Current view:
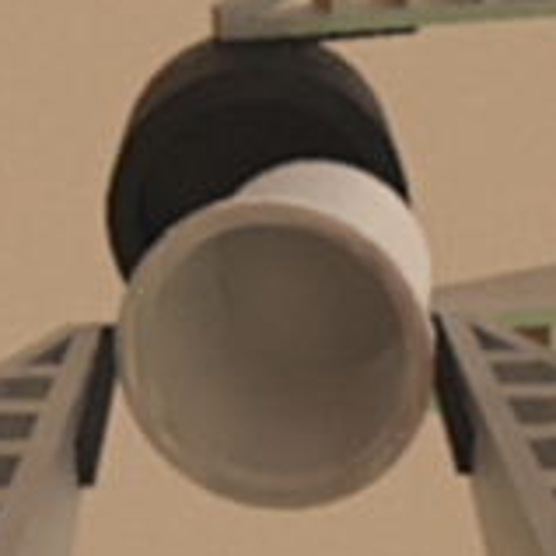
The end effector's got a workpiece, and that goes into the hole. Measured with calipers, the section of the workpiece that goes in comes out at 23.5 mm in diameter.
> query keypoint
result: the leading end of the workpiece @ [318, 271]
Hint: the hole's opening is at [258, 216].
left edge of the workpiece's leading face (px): [209, 272]
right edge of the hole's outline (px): [379, 208]
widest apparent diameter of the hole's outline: 243 px
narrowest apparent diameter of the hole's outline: 230 px
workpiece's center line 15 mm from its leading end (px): [293, 317]
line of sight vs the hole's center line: 18 degrees
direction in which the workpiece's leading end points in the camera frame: [0.19, -0.19, 0.96]
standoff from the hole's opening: 10 mm
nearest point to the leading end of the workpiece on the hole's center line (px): [258, 245]
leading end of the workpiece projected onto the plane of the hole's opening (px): [314, 241]
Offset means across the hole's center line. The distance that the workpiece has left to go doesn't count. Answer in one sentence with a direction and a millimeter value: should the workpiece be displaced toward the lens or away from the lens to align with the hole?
It should be displaced 3 mm toward the lens.
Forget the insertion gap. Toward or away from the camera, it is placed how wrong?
Too far away from the camera
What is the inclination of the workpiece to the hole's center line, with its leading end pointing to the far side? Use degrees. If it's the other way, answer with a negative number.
3
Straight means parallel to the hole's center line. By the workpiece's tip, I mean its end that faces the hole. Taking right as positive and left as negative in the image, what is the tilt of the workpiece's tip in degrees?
11°
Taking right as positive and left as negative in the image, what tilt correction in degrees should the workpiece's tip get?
-11°
